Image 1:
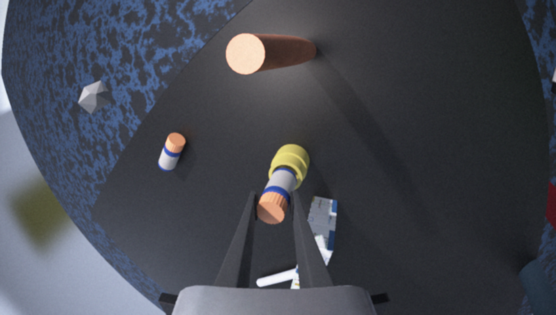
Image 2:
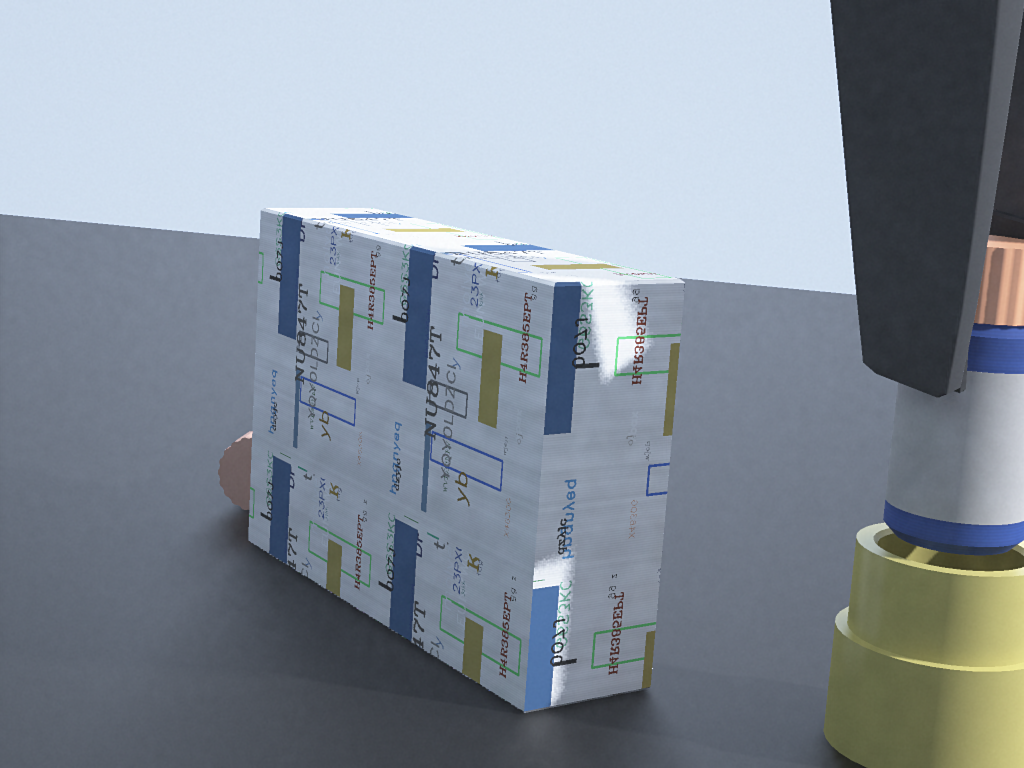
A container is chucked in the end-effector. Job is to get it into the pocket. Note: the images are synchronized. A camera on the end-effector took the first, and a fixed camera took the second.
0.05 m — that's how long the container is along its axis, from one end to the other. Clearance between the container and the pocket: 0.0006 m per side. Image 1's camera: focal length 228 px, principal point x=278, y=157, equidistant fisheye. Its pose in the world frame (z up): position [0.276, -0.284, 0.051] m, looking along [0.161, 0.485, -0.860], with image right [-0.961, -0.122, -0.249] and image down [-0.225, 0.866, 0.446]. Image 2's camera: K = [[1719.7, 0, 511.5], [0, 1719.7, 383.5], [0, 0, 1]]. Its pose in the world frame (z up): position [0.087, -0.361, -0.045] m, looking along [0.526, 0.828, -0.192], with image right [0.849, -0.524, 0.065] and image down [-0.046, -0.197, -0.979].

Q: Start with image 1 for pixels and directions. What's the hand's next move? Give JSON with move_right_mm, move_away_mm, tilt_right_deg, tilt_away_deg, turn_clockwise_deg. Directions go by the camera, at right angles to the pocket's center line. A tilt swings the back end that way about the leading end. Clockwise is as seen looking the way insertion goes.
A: {"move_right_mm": -0.1, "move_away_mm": -0.2, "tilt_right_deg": 0, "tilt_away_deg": 0, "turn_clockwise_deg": 0}
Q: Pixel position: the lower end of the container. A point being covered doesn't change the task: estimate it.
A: x=284, y=178
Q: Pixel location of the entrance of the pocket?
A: x=285, y=177
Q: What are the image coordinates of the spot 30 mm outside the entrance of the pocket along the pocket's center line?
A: x=277, y=196
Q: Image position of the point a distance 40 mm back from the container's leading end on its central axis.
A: x=273, y=205
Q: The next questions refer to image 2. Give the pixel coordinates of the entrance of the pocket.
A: x=952, y=547
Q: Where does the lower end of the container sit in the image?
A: x=952, y=538
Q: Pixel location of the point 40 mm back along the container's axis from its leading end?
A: x=980, y=300
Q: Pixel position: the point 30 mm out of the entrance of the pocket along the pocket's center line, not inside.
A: x=973, y=370
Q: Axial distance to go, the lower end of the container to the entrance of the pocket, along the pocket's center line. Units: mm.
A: 1.5 mm
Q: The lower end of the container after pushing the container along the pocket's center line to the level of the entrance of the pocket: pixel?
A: x=951, y=547
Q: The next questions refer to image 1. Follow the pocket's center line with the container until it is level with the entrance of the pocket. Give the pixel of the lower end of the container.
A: x=285, y=177
